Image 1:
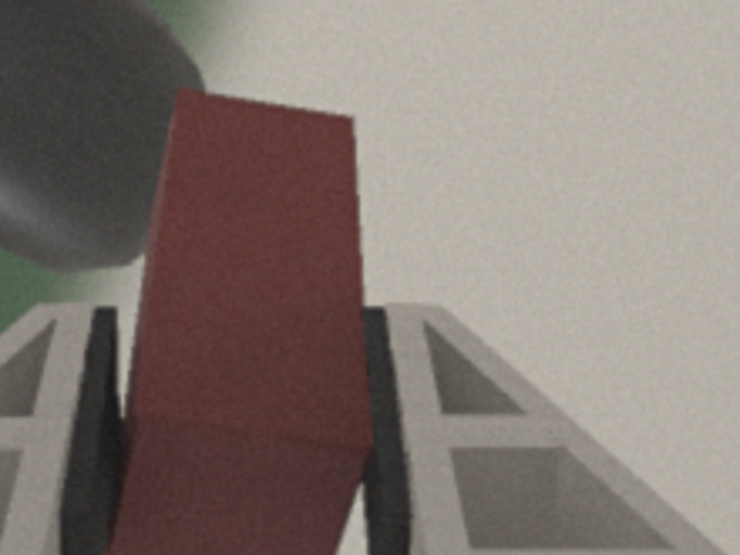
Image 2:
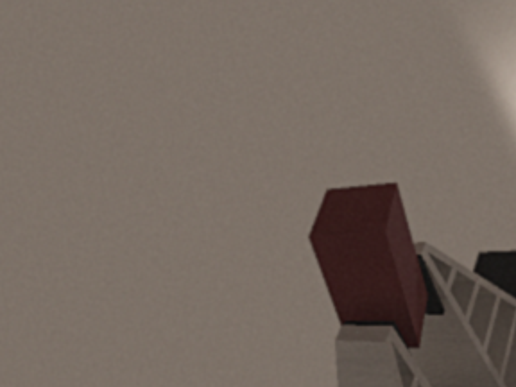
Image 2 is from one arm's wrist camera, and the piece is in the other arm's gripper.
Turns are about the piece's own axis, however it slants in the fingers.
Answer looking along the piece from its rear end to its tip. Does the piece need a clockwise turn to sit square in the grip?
No

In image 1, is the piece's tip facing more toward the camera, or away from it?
Away

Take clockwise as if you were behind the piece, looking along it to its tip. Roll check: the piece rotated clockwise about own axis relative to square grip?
Yes

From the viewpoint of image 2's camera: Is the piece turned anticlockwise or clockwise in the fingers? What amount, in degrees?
Anticlockwise, 10.2°

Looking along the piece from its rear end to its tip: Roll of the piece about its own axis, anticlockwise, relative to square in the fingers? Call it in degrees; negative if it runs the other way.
-10.2
